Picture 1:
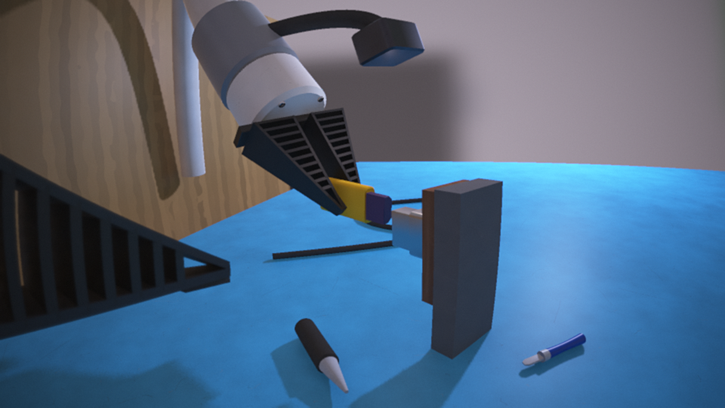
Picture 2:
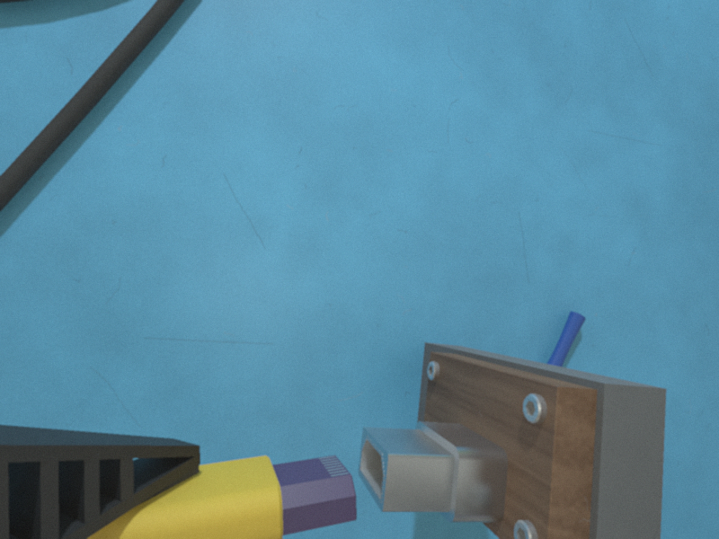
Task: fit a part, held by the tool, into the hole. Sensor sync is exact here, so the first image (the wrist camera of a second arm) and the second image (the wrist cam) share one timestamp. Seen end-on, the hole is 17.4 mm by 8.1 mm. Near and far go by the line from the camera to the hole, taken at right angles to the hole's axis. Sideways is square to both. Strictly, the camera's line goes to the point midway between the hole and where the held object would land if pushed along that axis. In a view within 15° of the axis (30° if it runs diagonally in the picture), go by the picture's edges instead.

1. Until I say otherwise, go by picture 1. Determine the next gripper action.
Tilt the part's back end 10° further from the camera, pivoting on its leading end. Move the part 7 mm toward the bottom of the picture and 4 mm further from the camera. Then guide it straight in.
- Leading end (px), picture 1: [388, 209]
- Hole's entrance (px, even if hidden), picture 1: [399, 226]
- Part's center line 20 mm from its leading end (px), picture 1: [362, 203]
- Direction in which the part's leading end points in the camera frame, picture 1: [0.74, 0.19, -0.65]
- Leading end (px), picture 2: [344, 482]
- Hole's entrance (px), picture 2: [371, 465]
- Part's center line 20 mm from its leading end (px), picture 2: [244, 500]
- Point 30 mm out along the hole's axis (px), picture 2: [238, 461]
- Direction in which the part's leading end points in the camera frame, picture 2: [0.94, -0.01, 0.33]
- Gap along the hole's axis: 8 mm
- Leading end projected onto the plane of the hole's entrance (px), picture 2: [382, 483]
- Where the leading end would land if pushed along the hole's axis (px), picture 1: [398, 212]
